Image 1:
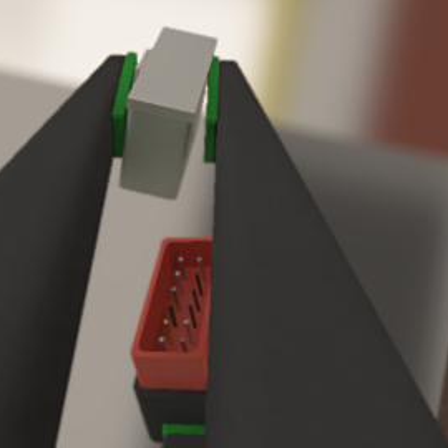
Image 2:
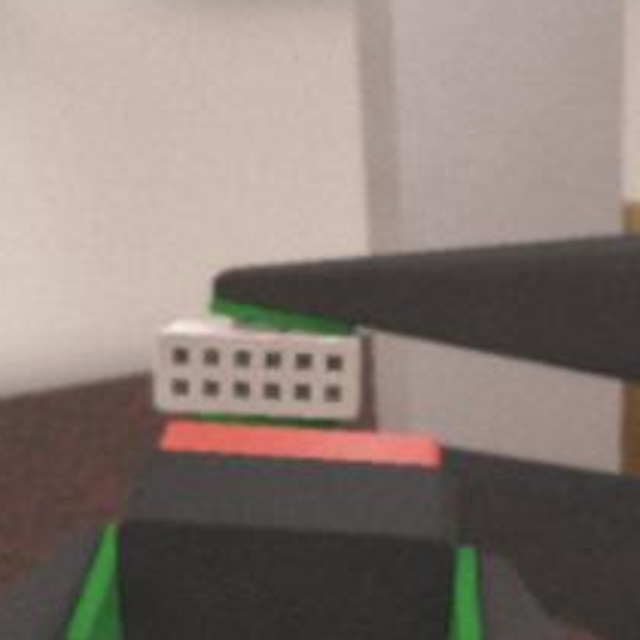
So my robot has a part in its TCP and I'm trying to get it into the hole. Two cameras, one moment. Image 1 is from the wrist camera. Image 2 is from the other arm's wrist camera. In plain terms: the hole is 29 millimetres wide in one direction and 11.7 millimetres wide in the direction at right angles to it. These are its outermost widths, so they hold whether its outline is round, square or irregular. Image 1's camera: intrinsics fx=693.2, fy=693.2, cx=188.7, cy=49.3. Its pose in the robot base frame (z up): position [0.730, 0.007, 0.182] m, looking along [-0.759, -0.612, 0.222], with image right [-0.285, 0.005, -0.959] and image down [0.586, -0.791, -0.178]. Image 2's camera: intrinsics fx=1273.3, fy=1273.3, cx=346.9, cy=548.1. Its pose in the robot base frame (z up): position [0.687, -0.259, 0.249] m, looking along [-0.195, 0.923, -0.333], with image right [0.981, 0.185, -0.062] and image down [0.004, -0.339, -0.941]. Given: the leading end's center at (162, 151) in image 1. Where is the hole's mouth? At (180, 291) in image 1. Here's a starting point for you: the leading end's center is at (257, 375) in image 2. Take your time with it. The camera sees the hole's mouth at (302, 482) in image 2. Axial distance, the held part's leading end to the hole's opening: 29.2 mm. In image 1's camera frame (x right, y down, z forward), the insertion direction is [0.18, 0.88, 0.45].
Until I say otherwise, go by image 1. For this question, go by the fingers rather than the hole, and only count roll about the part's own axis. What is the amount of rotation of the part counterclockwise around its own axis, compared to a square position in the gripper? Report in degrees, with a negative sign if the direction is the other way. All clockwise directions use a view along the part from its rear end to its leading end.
-7
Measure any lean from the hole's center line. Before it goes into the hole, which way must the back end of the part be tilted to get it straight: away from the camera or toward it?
The back end must be tilted 4° away from the camera.
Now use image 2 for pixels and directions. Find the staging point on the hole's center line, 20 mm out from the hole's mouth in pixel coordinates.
(313, 406)
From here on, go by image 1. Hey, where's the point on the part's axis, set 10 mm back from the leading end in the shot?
(169, 108)
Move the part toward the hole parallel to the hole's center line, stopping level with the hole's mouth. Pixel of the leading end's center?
(189, 261)
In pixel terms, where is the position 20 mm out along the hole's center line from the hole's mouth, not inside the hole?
(160, 216)
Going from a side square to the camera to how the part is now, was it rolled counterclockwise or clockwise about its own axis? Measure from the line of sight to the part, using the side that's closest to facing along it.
Clockwise
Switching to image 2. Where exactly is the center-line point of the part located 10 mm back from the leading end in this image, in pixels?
(260, 368)
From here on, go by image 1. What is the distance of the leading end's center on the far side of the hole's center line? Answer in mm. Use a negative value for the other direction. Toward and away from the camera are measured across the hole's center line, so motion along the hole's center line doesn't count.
7.7
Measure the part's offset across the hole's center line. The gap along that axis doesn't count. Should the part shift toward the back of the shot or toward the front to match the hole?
Toward the front
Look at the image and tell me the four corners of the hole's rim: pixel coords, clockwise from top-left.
(166, 241), (217, 240), (196, 352), (136, 351)
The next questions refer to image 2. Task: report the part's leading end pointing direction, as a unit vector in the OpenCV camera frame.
[0.02, 0.24, -0.97]
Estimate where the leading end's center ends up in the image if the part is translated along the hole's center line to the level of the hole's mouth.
(231, 481)
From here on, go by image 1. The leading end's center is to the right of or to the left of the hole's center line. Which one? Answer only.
Right
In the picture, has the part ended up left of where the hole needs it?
No
